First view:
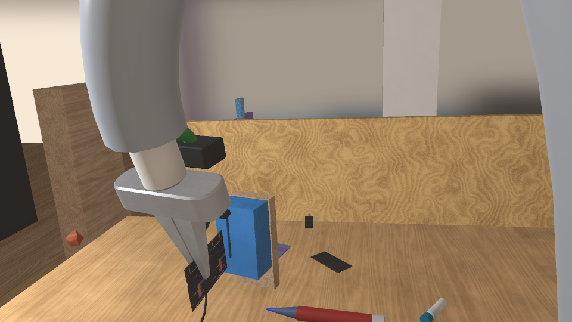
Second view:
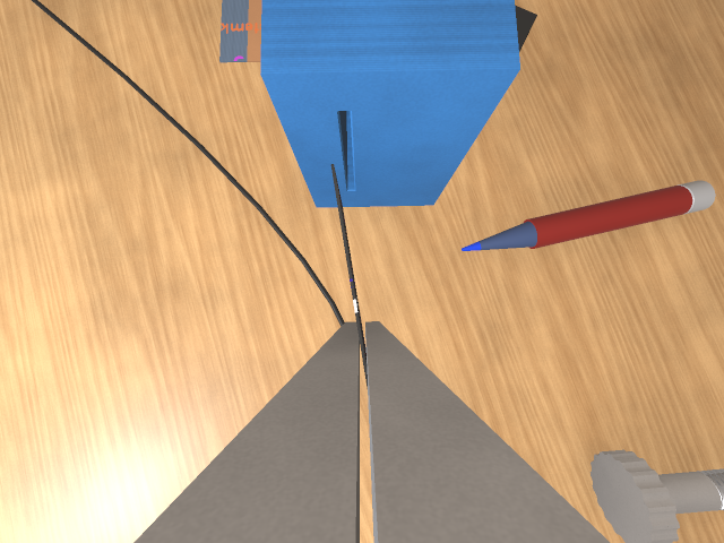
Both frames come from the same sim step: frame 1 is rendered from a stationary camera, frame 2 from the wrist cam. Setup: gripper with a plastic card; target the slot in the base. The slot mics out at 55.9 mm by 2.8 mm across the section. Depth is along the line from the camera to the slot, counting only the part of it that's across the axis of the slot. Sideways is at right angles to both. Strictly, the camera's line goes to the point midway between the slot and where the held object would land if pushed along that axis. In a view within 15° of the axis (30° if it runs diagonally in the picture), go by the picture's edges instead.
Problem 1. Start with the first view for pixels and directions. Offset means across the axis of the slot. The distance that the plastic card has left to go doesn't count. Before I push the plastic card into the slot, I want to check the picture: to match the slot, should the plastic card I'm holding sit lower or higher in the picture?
higher

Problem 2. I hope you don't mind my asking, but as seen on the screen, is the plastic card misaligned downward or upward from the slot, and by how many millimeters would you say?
Downward, 7.3 mm

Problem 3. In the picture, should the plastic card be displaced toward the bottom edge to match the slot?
No

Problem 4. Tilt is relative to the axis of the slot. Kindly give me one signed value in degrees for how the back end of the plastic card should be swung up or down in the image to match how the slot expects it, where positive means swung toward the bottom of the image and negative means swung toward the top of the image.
-9.1°

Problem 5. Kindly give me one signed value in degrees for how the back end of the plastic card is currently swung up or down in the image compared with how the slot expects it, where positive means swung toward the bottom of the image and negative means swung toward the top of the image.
+9.1°

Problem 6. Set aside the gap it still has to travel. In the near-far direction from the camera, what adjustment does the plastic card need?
Move it nearer the camera.

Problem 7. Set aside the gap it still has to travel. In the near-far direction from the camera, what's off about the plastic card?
It's too far from the camera.

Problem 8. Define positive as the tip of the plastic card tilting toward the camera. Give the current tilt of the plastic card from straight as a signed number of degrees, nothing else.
-3.2

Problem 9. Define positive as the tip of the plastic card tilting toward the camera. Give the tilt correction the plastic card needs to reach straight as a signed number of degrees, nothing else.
3.2

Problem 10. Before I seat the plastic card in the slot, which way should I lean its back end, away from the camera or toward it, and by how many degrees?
Away from the camera, by 3.2 degrees.
